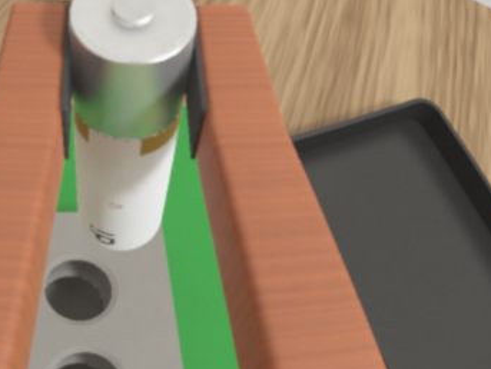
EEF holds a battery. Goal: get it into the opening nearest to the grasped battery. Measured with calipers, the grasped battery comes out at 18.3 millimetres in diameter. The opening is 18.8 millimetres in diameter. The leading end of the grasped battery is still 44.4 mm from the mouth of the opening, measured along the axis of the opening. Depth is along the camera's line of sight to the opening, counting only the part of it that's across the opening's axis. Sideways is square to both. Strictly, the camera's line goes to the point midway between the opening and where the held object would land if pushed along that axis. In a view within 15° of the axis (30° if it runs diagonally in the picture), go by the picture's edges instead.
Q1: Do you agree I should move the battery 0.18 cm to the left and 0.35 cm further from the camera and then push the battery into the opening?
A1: Not yet. That move goes the wrong way. Tilt the battery's upper end 8.4 degrees to the right and 3.5 degrees further from the camera, pivoting on its tip. Move the battery 0.18 cm to the left and 0.35 cm nearer to the camera. Then guide it straight in.
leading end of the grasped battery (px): x=119, y=213
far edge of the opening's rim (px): x=91, y=261
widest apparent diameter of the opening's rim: 68 px
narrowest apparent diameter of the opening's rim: 61 px
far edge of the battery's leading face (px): x=133, y=180
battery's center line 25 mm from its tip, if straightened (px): x=144, y=157
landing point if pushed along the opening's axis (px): x=89, y=280
